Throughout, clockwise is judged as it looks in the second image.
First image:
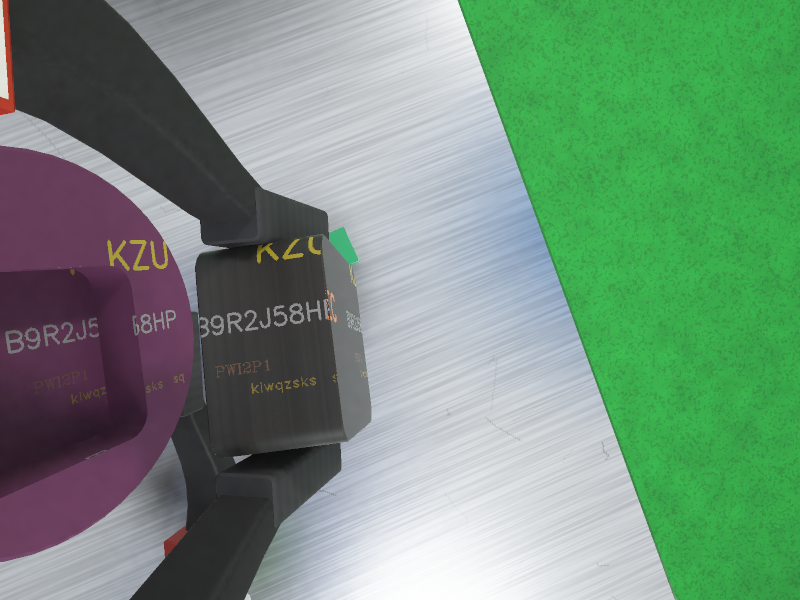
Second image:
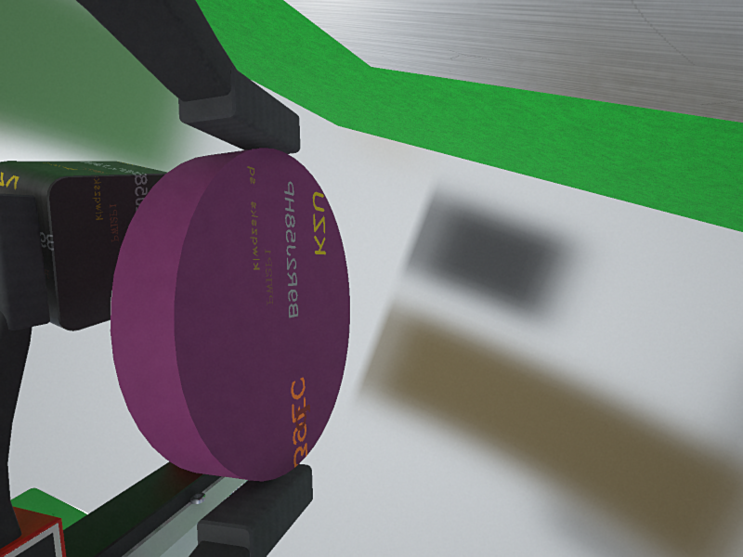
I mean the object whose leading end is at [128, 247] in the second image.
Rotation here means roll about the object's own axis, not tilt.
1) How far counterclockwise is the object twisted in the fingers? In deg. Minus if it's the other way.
8
